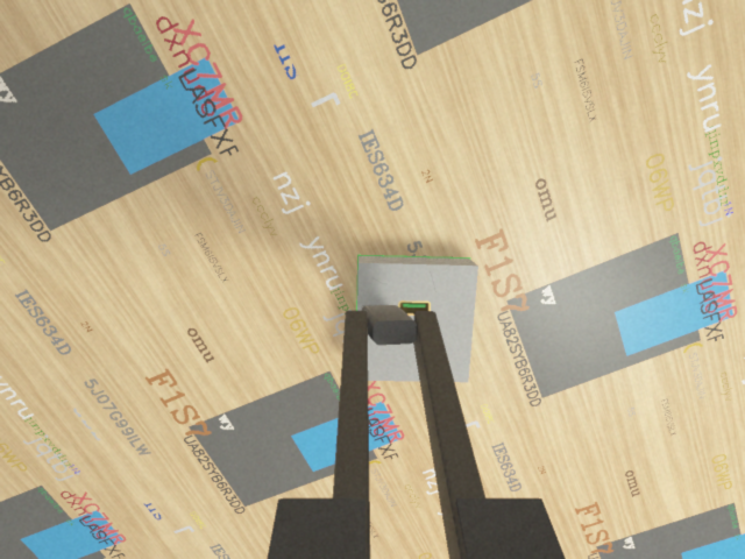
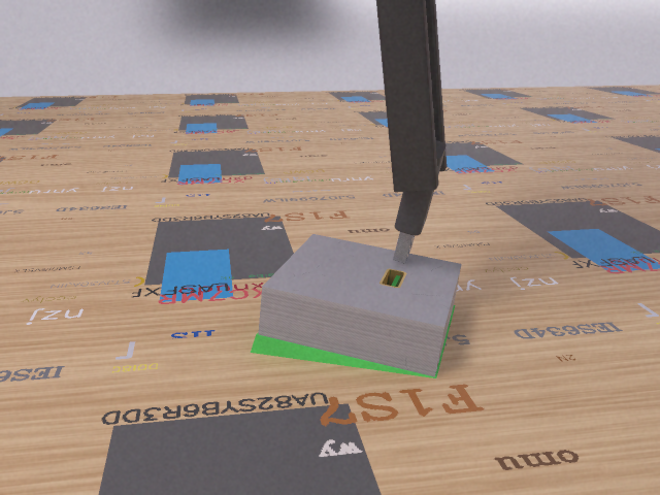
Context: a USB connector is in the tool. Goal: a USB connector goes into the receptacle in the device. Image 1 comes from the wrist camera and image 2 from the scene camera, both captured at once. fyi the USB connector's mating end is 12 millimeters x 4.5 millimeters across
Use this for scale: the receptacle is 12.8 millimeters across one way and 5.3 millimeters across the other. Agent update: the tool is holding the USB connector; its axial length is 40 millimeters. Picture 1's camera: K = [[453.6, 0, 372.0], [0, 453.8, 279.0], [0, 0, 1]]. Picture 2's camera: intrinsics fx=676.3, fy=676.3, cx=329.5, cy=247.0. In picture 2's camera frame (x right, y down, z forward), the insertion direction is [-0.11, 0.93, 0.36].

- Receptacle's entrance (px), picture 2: (393, 278)
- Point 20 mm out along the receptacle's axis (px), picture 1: (420, 323)
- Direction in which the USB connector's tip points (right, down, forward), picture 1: [-0.17, -0.13, 0.98]
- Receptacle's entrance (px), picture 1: (414, 308)

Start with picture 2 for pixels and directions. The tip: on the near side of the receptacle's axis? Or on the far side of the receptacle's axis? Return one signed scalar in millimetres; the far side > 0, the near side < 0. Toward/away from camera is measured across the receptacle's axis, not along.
+17.2

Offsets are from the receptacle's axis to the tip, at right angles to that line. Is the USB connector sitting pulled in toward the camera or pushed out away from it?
Pushed out away from the camera, 17.2 mm.
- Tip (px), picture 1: (375, 309)

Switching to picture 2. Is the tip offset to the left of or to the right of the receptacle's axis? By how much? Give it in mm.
Right, 1.6 mm

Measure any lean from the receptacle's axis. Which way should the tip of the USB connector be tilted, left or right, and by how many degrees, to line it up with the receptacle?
Right, 5.0 degrees

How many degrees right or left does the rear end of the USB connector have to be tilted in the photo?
5.0° left.
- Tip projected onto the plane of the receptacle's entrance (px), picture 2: (401, 259)
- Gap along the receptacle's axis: 2.1 mm
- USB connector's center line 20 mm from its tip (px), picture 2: (415, 202)
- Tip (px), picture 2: (402, 253)
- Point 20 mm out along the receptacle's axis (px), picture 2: (402, 219)

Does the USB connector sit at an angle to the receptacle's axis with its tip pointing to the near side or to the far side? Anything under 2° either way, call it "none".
Far side
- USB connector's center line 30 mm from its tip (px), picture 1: (389, 326)
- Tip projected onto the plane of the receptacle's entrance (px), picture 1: (374, 308)
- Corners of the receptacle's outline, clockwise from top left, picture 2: (389, 269), (404, 272), (397, 287), (381, 283)

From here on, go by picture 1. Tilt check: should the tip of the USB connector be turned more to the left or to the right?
right
